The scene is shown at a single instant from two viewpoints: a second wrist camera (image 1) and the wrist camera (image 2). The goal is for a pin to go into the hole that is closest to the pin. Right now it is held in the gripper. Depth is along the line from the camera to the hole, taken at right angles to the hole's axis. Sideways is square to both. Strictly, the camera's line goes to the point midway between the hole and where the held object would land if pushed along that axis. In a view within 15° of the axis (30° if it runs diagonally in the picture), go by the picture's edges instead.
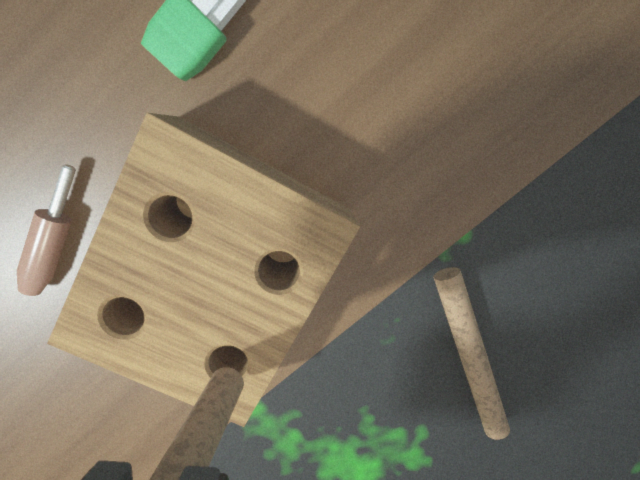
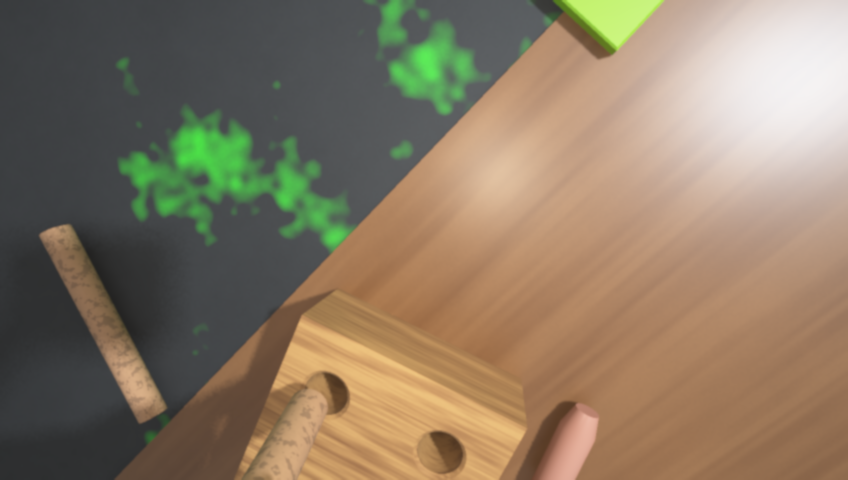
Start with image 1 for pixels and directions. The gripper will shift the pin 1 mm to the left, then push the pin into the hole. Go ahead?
No. Tilt the pin's back end 6.6 degrees to the right, pivoting on its tip. Then make that move, and guide it straight in.
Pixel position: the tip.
[227, 382]
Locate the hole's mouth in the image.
[227, 364]
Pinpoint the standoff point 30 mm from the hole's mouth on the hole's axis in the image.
[206, 434]
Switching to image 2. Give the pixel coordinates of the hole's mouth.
[324, 395]
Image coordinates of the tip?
[308, 406]
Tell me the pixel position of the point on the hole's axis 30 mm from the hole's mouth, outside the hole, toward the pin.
[273, 462]
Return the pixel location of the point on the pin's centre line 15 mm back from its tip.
[289, 442]
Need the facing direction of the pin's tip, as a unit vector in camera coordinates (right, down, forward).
[0.06, -0.20, 0.98]
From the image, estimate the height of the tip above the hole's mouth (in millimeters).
8
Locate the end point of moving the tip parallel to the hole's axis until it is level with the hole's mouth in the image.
[320, 392]
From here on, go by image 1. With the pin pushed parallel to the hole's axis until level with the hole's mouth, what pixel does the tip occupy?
[231, 367]
